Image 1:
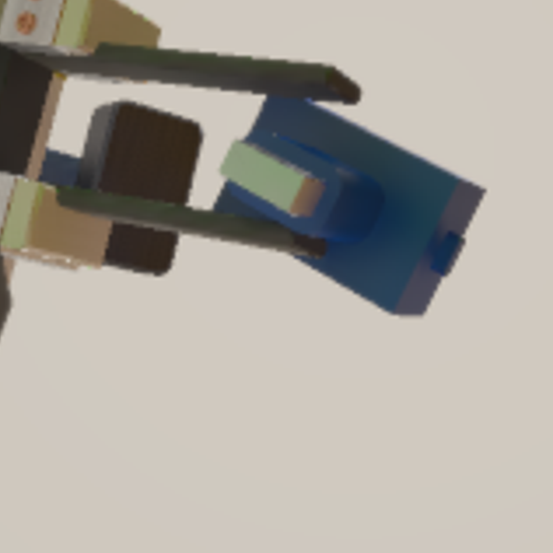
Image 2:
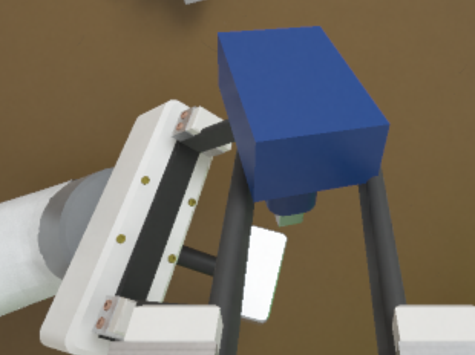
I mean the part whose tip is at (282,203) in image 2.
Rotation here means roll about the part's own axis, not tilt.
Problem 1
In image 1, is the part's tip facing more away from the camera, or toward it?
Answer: Toward
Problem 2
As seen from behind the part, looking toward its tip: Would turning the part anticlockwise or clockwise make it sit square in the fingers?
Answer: Clockwise
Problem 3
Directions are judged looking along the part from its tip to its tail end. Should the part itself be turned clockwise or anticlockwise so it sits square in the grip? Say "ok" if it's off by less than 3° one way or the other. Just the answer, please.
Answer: Anticlockwise
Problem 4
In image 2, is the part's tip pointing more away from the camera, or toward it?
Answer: Away
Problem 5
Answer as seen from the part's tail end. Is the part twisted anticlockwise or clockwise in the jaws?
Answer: Anticlockwise
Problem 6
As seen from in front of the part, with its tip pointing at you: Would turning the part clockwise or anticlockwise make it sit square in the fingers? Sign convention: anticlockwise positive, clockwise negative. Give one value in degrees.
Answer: 18
